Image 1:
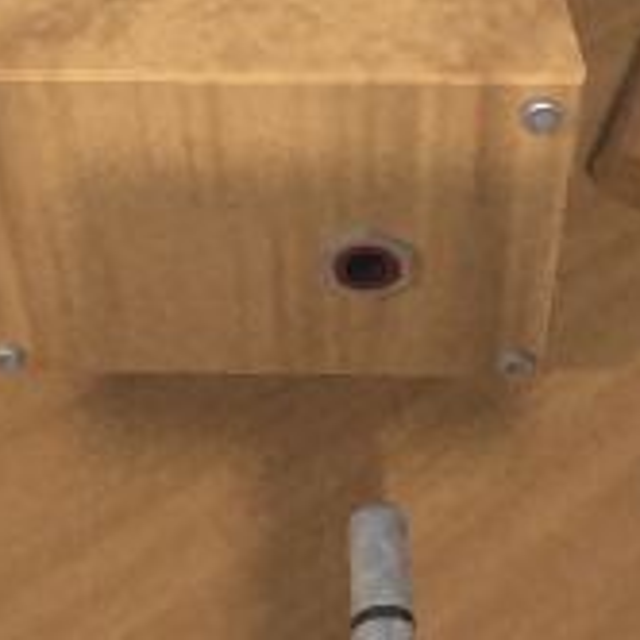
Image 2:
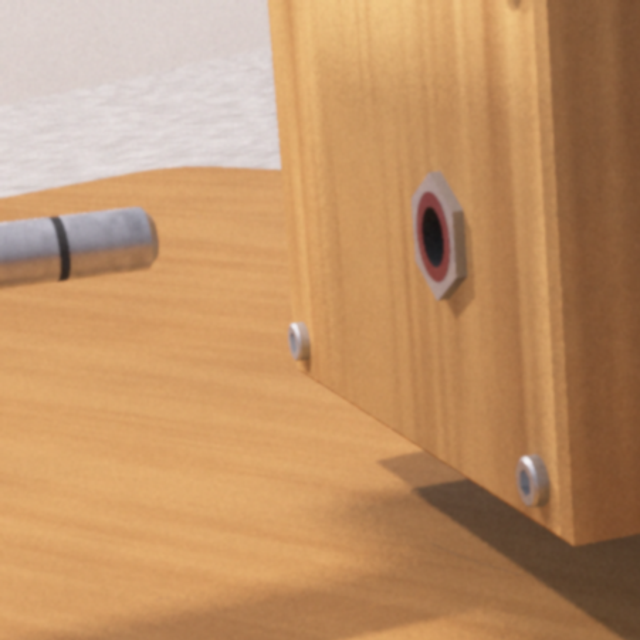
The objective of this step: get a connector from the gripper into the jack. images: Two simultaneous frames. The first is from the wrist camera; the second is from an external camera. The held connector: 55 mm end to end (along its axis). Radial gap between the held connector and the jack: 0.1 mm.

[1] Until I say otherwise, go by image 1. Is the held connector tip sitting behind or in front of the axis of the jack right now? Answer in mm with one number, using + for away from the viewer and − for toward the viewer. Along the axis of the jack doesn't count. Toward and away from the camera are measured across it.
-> -3.6

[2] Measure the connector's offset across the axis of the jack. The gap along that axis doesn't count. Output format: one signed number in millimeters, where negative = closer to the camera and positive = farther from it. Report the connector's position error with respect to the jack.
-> -3.6
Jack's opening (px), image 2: (433, 237)
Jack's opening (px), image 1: (367, 268)
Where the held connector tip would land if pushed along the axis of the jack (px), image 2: (434, 204)

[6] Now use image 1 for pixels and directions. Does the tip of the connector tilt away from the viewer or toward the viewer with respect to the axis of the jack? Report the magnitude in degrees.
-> 0 degrees

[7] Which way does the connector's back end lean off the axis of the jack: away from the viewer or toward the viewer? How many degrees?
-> 0 degrees
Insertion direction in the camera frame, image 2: [0.90, -0.14, 0.41]
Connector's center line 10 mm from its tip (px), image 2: (51, 249)
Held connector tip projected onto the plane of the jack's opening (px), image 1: (375, 251)
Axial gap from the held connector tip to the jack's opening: 30.1 mm

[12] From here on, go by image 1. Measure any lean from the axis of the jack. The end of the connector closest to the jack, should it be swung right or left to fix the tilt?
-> It should be swung right.

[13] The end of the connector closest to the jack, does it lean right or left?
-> It leans left.
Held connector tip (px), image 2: (152, 237)
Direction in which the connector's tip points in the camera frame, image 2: [0.88, -0.14, 0.45]
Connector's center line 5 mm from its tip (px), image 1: (380, 570)
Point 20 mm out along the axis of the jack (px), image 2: (250, 259)
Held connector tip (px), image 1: (377, 512)
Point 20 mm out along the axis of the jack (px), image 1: (367, 428)

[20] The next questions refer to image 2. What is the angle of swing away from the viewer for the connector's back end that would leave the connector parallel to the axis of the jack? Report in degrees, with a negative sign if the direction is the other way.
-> 3

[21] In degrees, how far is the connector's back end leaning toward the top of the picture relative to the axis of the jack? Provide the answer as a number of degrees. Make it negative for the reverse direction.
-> 0
